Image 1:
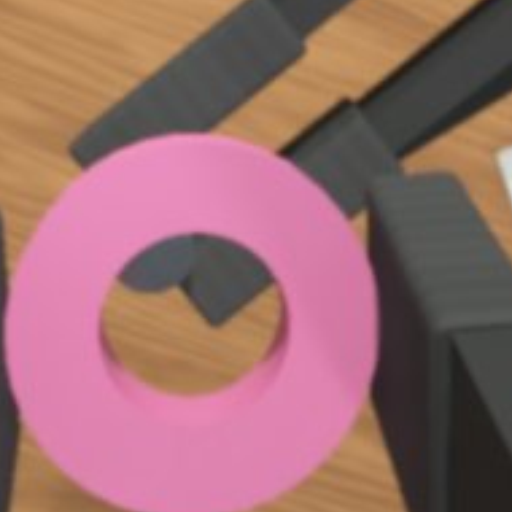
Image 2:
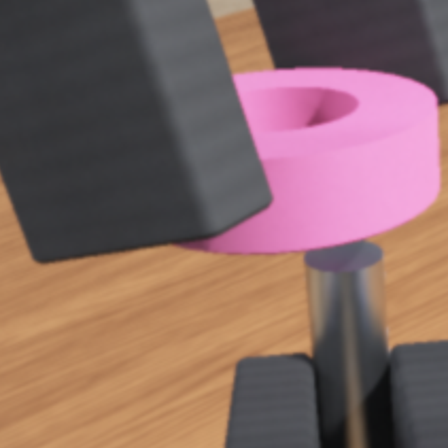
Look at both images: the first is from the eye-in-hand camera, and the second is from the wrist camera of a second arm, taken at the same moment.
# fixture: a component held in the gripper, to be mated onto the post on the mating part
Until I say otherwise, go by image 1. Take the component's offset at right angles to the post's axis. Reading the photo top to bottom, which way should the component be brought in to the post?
Toward the top

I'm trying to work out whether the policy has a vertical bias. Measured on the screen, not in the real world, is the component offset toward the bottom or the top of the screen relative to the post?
Bottom

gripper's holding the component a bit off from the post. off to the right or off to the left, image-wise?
to the right

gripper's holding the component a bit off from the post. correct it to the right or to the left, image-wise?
to the left
